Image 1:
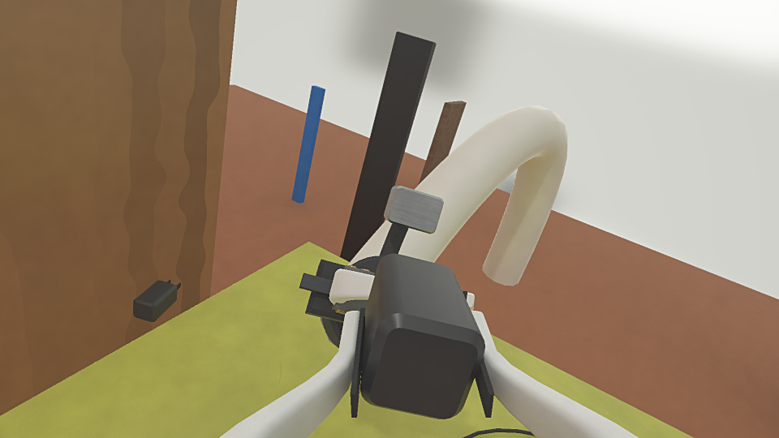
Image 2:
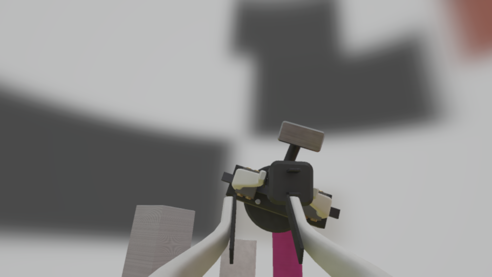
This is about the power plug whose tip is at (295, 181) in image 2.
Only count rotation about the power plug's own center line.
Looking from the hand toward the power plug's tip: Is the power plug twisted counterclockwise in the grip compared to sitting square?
No
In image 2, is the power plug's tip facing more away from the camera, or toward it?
Toward
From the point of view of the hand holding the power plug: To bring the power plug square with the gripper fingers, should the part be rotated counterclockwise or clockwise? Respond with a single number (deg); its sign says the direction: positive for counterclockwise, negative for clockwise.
15
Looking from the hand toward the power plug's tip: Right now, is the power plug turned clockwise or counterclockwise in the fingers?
Clockwise
